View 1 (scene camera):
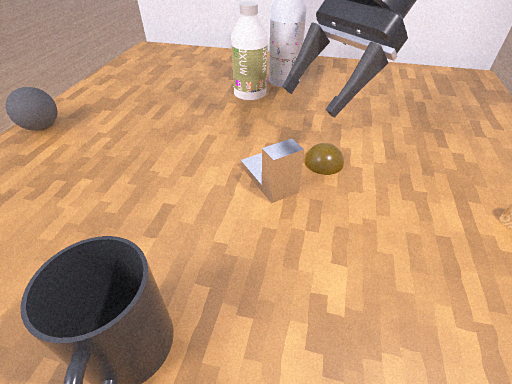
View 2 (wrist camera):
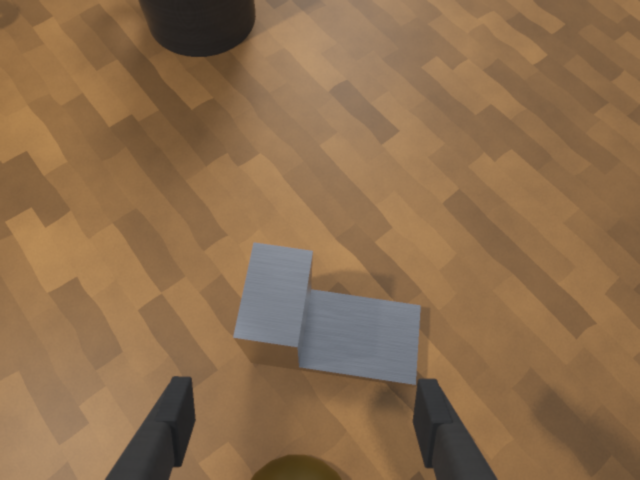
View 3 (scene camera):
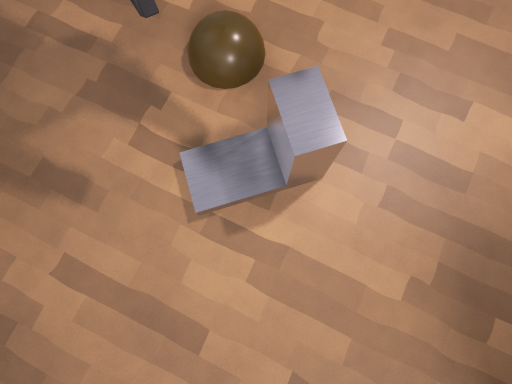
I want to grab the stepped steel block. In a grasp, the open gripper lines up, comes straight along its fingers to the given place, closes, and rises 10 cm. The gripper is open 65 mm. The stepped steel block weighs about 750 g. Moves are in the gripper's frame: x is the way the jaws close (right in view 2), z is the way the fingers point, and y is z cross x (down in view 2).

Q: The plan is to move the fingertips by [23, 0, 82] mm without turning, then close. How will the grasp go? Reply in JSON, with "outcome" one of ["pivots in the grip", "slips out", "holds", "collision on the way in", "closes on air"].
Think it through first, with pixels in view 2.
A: Open fingertips: [285, 274] and [427, 277]
Their height above the table: 48 mm
Way in: a finger hits the stepped steel block at [269, 331].
Answer: {"outcome": "collision on the way in"}

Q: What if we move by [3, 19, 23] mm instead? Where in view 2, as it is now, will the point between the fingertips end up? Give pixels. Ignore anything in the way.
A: [314, 397]

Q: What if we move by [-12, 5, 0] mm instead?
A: [266, 413]

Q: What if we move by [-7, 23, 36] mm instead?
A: [285, 382]
